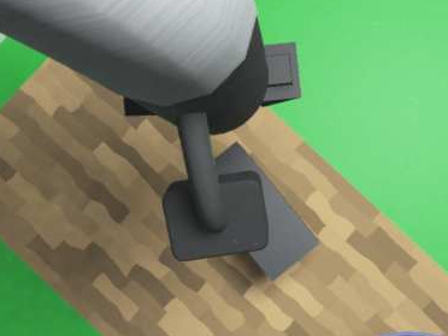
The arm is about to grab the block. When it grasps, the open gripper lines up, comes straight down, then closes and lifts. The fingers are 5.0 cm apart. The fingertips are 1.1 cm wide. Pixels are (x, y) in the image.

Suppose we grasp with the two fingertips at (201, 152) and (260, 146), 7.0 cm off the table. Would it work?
No.
